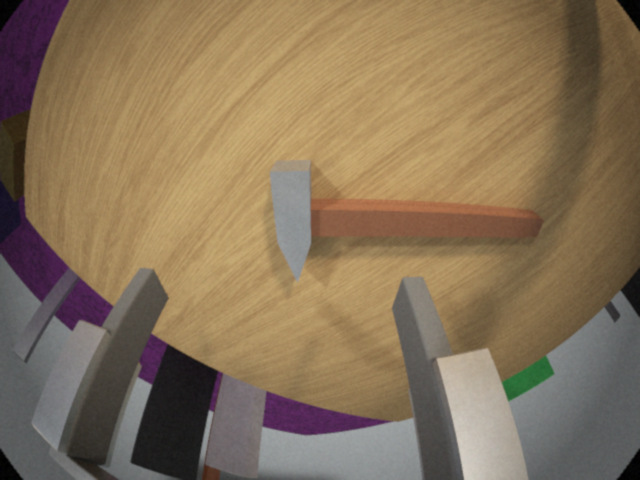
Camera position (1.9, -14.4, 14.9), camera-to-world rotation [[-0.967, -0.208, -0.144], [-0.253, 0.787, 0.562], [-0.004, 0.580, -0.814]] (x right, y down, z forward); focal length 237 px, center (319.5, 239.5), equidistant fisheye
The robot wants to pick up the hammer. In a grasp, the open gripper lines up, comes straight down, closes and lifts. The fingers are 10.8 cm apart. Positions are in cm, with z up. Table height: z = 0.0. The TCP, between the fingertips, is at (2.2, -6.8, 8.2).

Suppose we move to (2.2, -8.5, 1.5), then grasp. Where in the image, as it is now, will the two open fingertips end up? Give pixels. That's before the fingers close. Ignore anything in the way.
(210, 189) and (379, 189)

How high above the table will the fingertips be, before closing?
1.5 cm

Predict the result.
It's held firmly, and lifts cleanly.

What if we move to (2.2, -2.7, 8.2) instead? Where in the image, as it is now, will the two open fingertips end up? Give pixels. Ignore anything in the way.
(177, 326) and (360, 339)

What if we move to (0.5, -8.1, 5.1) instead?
(214, 230) and (418, 233)

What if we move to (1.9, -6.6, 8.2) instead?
(168, 285) and (399, 294)
